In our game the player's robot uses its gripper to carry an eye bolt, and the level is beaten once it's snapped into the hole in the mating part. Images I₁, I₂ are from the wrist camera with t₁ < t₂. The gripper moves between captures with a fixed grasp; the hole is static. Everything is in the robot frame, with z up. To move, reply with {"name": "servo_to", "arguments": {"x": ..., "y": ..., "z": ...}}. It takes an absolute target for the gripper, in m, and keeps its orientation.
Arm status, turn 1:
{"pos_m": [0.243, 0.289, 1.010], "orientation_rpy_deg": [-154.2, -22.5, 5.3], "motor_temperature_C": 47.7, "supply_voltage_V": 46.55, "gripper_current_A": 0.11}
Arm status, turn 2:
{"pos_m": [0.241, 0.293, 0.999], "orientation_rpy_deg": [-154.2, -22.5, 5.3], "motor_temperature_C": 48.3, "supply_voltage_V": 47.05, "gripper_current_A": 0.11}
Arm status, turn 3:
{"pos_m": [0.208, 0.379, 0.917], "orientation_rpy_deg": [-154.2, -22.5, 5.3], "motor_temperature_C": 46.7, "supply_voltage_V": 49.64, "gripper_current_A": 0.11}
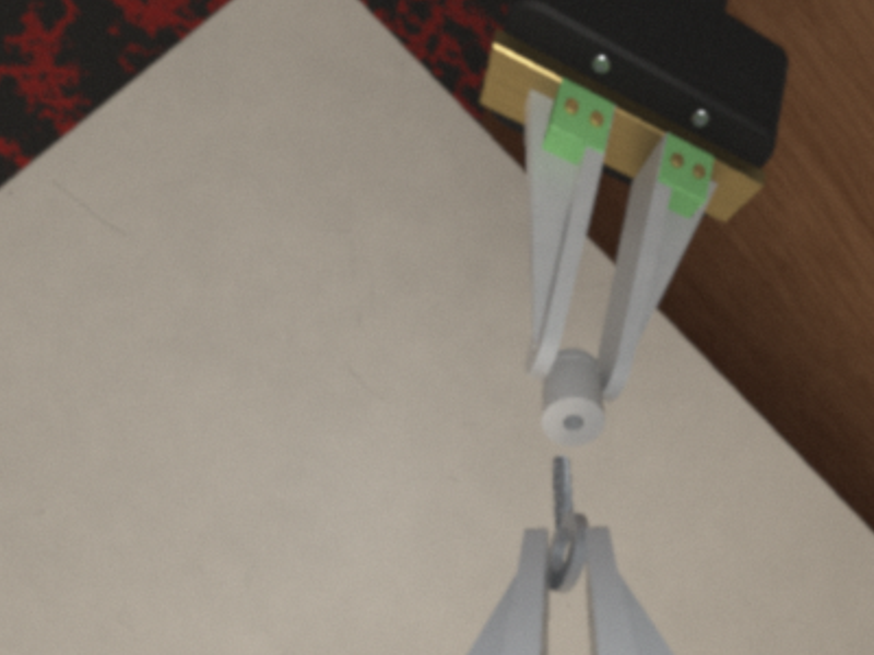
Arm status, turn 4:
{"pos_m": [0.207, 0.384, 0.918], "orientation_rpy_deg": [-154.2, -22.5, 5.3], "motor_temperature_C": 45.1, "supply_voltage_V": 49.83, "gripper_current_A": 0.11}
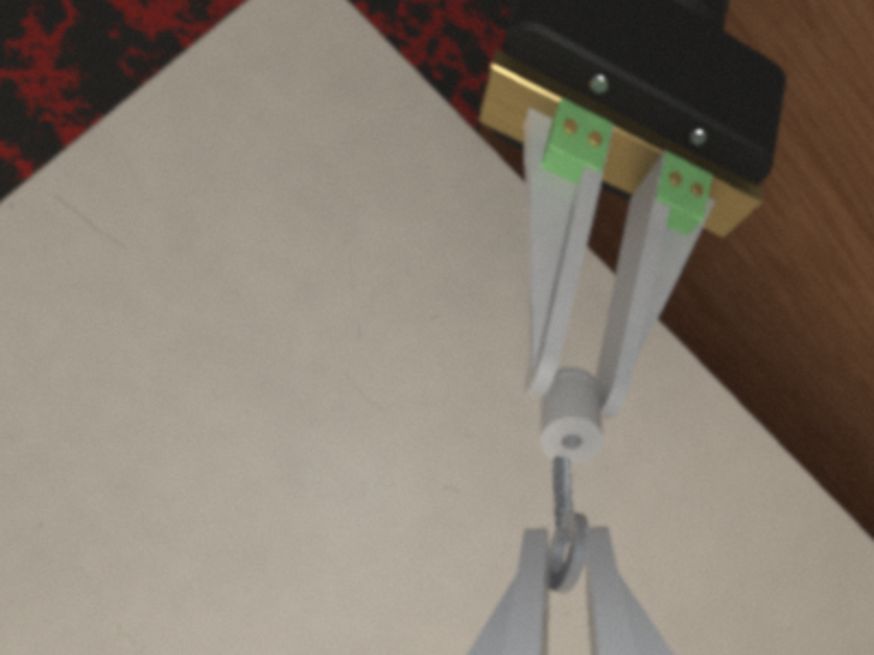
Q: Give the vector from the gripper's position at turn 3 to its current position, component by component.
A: [-0.001, 0.005, 0.001]
